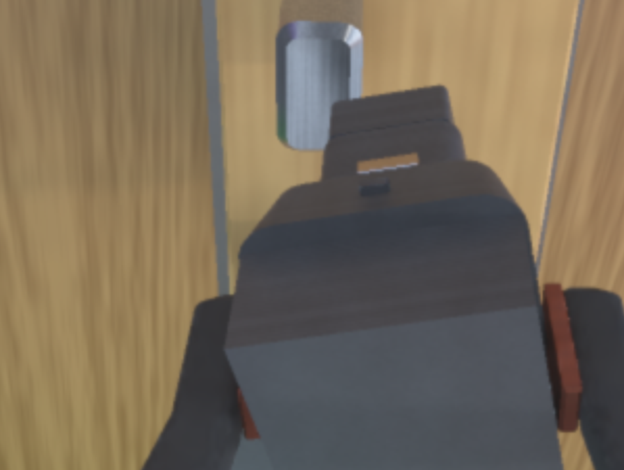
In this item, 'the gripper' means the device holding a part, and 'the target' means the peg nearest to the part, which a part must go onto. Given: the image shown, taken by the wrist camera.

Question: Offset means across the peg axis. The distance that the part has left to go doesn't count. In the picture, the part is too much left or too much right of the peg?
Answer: Too much right
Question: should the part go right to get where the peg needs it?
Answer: no
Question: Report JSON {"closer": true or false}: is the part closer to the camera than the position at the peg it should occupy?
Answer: {"closer": false}
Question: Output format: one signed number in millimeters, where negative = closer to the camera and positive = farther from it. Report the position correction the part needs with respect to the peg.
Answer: -8
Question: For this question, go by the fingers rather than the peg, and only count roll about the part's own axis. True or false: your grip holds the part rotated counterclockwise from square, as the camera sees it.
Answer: True
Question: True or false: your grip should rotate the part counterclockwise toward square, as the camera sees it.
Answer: False
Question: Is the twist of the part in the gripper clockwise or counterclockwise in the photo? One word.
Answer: counterclockwise
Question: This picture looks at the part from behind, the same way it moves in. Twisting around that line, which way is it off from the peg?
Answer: Counterclockwise.
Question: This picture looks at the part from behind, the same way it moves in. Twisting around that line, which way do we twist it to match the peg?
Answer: Clockwise.
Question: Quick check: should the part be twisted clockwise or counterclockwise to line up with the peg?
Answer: clockwise
